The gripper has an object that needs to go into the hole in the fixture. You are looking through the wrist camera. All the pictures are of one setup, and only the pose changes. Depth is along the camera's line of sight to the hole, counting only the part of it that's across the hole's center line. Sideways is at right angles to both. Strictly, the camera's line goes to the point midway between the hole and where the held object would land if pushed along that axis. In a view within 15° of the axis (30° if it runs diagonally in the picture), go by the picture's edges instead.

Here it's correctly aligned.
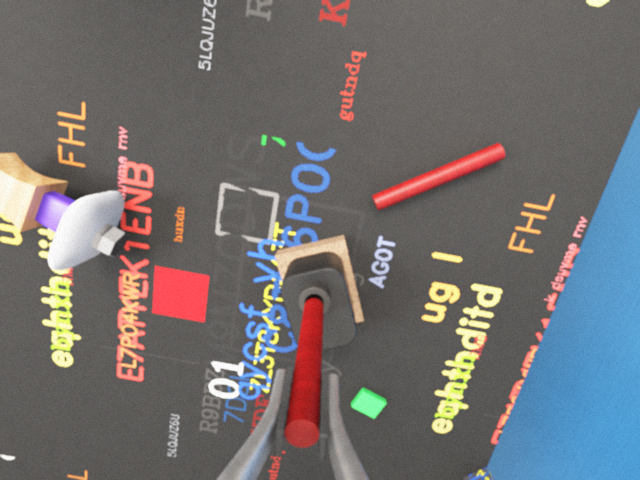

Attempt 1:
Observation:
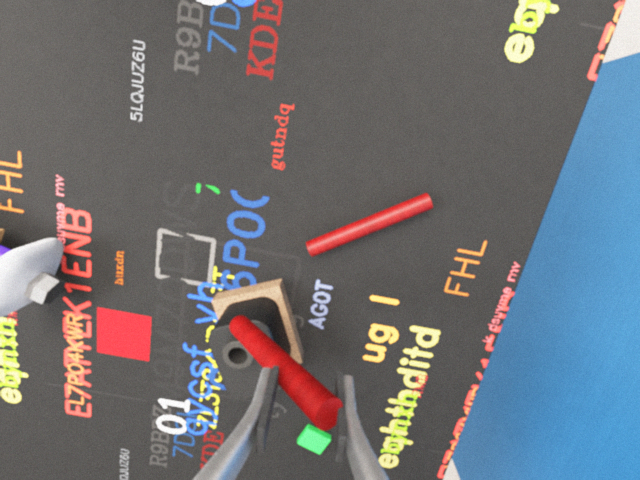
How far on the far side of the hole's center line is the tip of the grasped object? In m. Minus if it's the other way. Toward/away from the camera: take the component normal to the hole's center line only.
-0.0240
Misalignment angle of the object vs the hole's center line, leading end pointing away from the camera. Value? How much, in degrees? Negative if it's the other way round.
+22

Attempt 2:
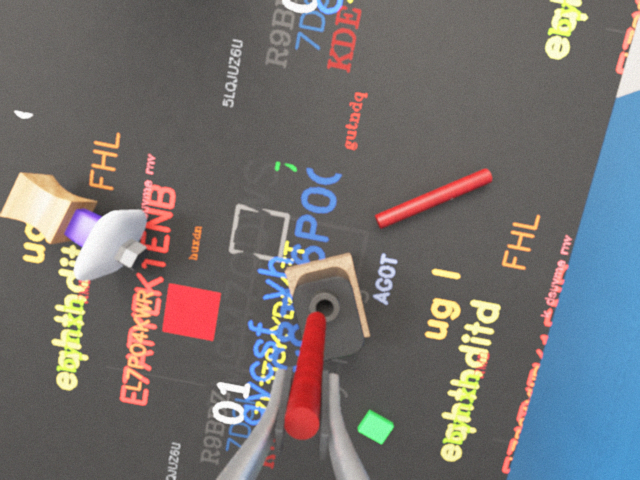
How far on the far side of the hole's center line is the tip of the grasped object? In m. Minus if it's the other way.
+0.0025
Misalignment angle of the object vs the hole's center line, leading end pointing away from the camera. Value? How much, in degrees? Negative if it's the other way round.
-1
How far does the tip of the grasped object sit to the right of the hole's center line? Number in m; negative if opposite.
-0.0044

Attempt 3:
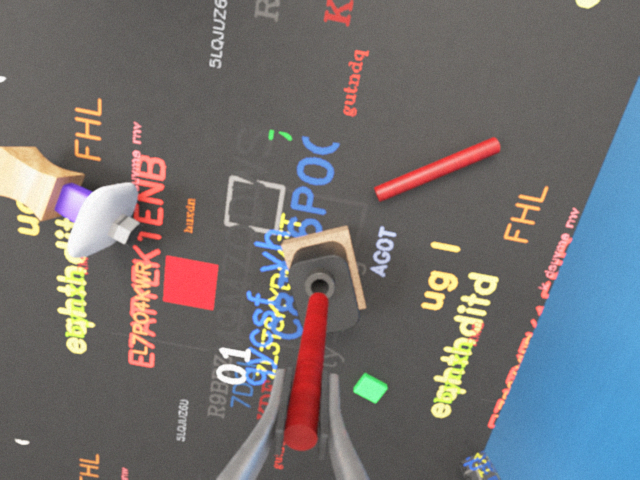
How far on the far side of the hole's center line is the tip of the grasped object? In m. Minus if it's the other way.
+0.0001
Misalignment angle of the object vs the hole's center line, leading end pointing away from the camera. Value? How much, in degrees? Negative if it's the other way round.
-4
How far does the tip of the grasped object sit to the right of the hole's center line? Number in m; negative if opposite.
-0.0001

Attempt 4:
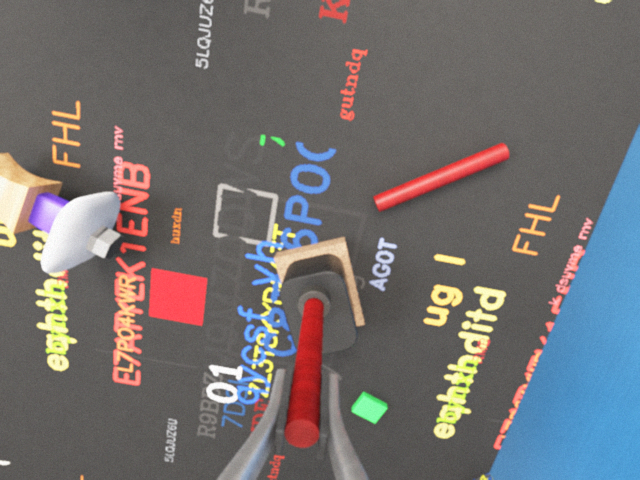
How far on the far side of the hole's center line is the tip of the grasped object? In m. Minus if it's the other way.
0.0000
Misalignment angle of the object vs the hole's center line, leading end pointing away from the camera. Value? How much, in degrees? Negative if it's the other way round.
0
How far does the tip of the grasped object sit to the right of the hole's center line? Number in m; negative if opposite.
0.0000

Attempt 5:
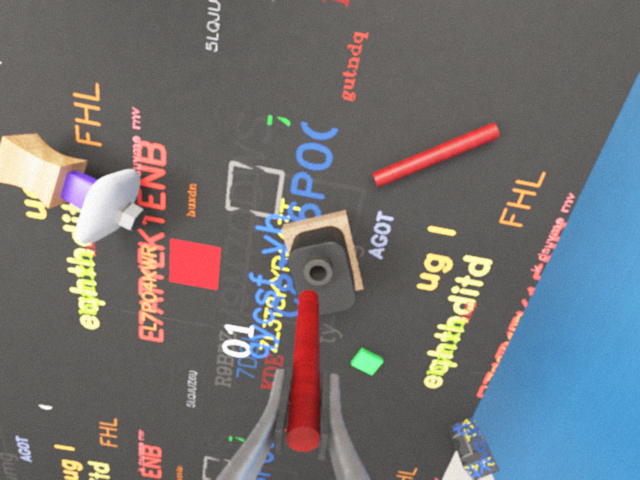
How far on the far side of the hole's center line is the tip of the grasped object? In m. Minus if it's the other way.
+0.0006
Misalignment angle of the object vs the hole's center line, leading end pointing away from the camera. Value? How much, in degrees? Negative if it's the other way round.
+1
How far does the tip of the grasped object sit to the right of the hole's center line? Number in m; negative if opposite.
-0.0037

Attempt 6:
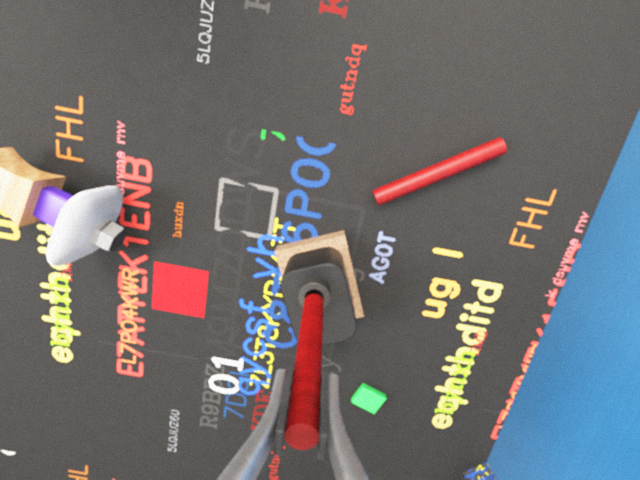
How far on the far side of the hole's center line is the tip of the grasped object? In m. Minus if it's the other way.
0.0000
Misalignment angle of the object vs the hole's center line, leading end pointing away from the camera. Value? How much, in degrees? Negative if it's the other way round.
-2
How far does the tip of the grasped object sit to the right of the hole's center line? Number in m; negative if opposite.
+0.0001

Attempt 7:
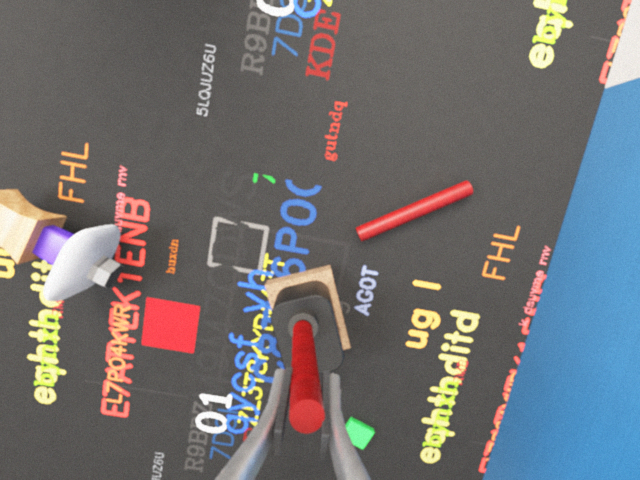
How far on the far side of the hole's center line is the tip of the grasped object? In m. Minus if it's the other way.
-0.0046
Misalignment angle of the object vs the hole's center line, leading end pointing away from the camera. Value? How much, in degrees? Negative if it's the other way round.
+7
